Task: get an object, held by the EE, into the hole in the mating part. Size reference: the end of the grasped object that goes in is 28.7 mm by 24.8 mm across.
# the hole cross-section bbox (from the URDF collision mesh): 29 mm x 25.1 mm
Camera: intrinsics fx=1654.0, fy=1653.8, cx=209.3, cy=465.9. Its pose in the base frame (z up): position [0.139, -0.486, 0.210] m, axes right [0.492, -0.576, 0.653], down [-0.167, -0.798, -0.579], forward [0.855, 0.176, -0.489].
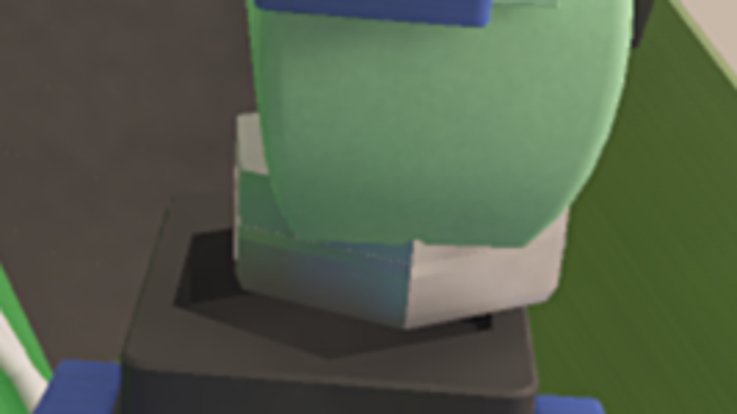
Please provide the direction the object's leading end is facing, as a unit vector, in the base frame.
[0.23, -0.60, -0.77]
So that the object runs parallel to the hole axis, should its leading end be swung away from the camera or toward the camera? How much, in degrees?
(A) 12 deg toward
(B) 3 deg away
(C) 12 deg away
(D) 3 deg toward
B
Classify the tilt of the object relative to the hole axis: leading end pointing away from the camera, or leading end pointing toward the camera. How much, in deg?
3 deg toward
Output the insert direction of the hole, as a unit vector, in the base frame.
[0.28, -0.57, -0.77]
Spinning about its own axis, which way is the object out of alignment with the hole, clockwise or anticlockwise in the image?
It's out anticlockwise.
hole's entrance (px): [334, 279]
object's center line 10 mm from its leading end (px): [397, 143]
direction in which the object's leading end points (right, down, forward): [-0.04, 0.88, 0.47]
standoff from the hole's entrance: 1.7 mm
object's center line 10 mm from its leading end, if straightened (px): [397, 145]
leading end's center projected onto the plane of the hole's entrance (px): [384, 282]
